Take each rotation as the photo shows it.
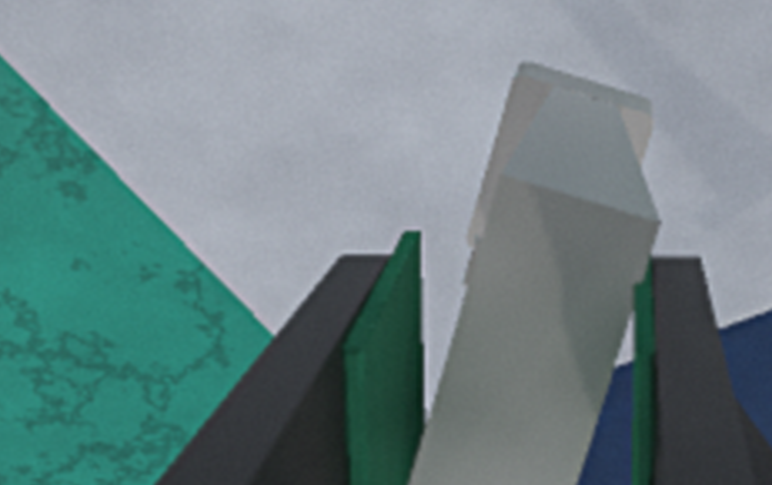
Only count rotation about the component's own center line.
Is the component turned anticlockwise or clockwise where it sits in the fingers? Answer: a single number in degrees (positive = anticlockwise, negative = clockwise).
-17

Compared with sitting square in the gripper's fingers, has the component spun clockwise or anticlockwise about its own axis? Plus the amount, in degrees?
clockwise, 17°
